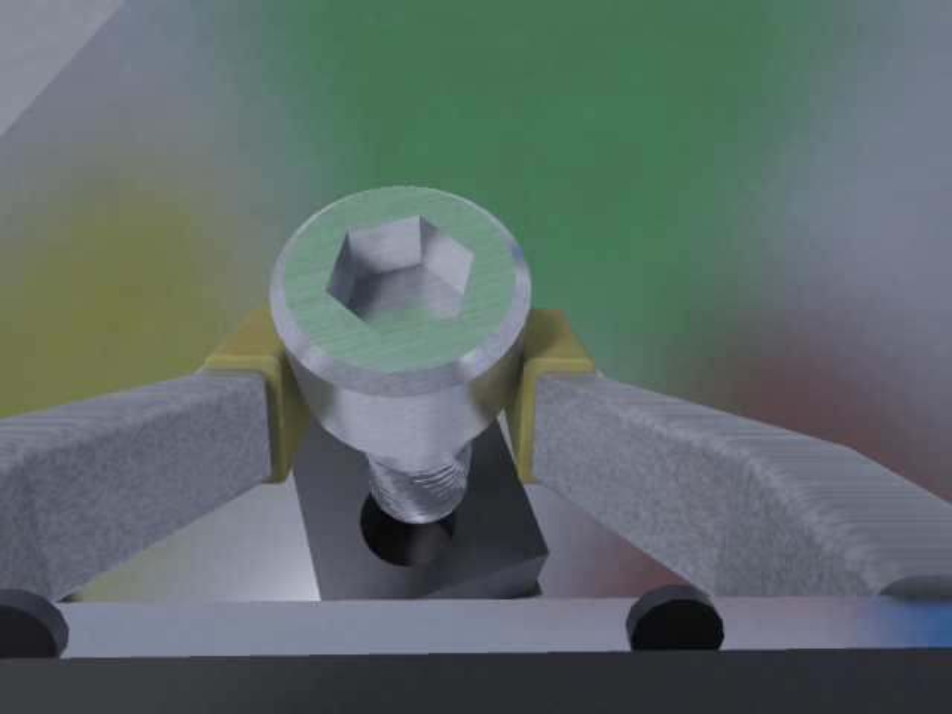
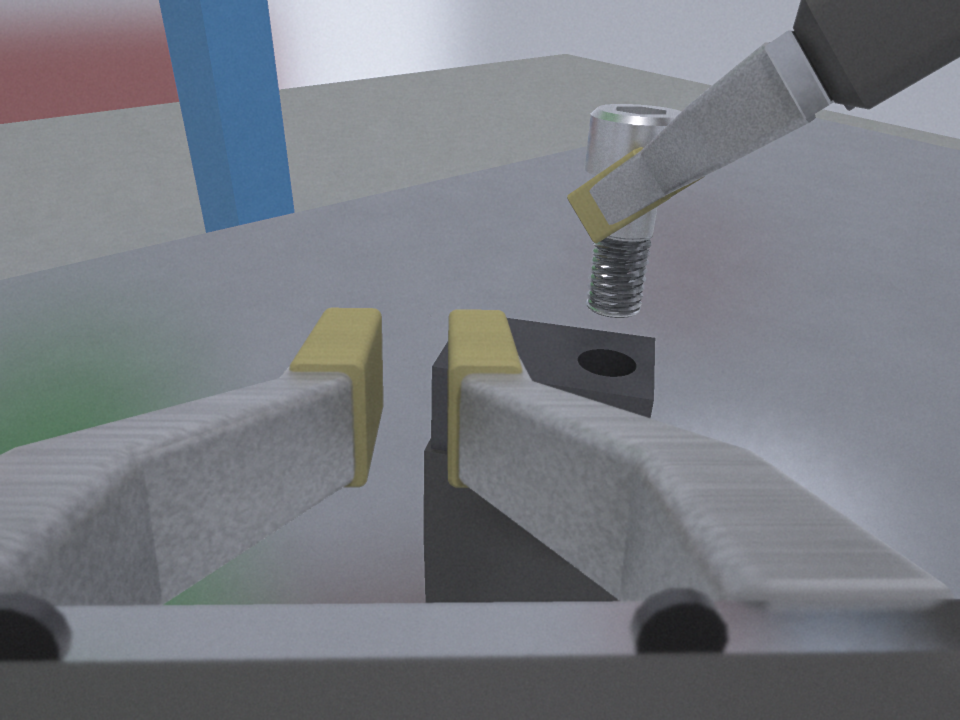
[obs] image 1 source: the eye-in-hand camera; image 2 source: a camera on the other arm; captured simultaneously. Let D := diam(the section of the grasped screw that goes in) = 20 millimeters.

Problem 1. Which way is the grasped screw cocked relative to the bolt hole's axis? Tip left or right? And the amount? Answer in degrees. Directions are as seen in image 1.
0.0°

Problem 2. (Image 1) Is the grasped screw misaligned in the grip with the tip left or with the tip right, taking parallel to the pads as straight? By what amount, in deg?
0.8° right

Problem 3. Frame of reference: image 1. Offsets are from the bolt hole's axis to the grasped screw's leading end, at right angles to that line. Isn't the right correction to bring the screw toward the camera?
Yes

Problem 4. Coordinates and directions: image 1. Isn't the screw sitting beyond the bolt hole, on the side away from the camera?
Yes
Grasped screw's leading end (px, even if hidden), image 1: [419, 477]
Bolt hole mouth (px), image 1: [408, 517]
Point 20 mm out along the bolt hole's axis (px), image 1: [403, 486]
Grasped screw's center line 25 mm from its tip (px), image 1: [414, 424]
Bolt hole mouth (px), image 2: [606, 362]
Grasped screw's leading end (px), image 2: [612, 307]
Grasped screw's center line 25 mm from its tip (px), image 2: [622, 240]
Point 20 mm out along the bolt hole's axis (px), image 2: [614, 312]
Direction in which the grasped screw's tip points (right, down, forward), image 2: [-0.04, 0.88, 0.47]
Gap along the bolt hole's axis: 20.4 mm
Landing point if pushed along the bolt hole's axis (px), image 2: [605, 357]
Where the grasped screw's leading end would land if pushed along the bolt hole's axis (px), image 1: [422, 510]

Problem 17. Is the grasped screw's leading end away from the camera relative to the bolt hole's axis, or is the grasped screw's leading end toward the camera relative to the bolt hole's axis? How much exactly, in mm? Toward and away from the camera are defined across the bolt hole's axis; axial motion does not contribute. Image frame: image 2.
3.6 mm away

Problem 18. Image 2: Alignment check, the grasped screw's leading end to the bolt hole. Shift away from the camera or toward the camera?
Toward

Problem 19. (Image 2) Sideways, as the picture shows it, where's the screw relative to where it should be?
Too far left
